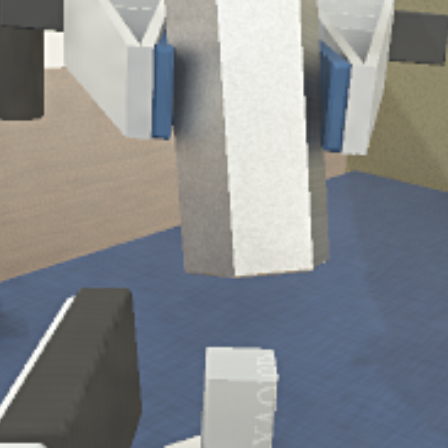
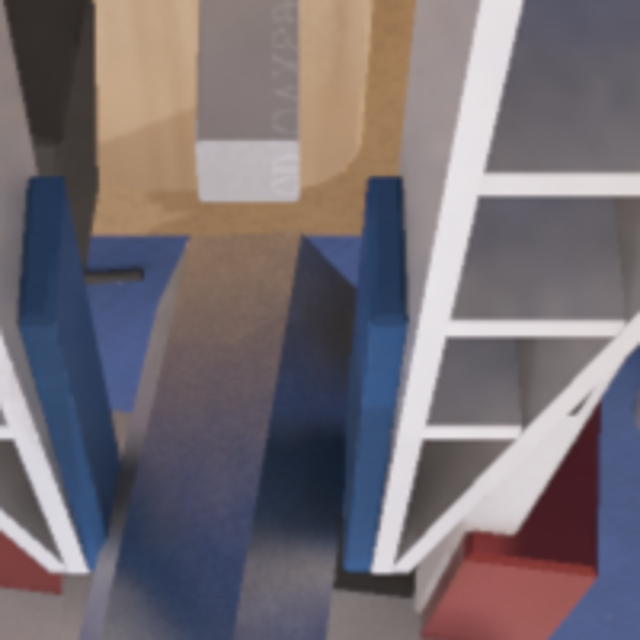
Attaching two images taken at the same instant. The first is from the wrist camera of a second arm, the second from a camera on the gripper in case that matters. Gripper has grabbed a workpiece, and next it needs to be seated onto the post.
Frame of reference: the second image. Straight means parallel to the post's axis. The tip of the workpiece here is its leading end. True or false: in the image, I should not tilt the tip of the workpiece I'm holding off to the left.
False
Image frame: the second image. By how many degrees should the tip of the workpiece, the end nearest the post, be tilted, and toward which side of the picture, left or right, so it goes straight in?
7.3° to the left
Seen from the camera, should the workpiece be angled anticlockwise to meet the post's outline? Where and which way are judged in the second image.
Yes
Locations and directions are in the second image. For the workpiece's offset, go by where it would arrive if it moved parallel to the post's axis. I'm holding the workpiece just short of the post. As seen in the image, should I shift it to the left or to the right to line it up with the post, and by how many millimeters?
To the left, 1 mm
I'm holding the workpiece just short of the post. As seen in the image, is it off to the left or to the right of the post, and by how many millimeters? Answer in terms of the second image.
To the right, 1 mm
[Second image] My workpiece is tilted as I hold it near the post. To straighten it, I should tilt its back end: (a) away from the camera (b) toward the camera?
a
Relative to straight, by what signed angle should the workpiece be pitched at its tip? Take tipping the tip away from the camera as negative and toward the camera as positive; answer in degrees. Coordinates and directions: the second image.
+13.7°
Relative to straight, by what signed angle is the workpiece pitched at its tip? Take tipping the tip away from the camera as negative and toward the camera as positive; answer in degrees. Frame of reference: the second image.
-13.7°
